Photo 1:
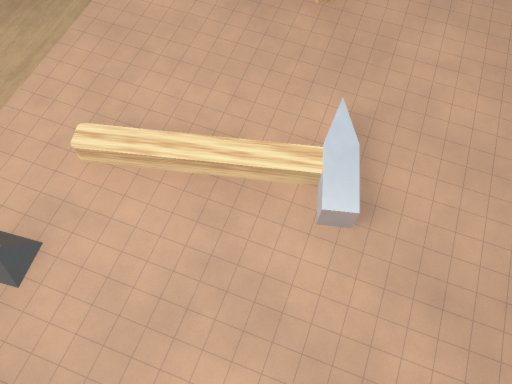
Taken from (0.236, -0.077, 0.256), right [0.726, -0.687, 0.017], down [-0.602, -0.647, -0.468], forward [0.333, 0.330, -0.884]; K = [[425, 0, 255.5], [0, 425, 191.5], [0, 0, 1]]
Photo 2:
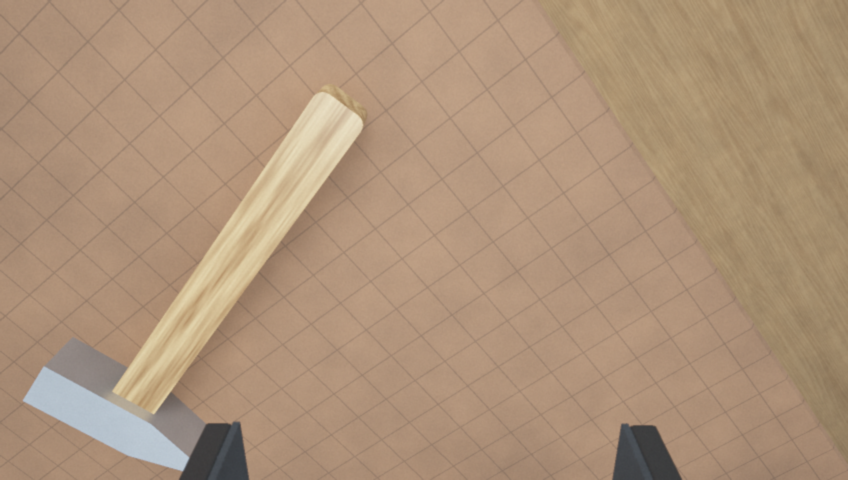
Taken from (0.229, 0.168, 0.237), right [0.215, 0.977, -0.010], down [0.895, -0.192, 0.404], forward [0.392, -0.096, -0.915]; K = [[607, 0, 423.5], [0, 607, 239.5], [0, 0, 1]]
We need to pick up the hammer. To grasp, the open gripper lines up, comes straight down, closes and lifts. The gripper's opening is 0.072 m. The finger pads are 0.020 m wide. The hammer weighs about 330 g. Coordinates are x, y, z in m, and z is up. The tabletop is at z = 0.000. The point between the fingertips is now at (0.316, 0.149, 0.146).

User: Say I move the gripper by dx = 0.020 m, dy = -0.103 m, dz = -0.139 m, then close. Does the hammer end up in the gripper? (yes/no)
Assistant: yes

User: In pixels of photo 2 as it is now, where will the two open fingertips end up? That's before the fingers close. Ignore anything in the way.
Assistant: (126, 296) and (291, 297)

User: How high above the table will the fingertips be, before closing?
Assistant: 0.007 m

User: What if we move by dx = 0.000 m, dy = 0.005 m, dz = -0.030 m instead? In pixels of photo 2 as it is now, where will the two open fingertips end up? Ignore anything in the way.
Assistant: (301, 366) and (600, 368)

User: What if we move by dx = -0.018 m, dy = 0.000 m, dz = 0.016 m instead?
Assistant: (183, 449) and (629, 451)
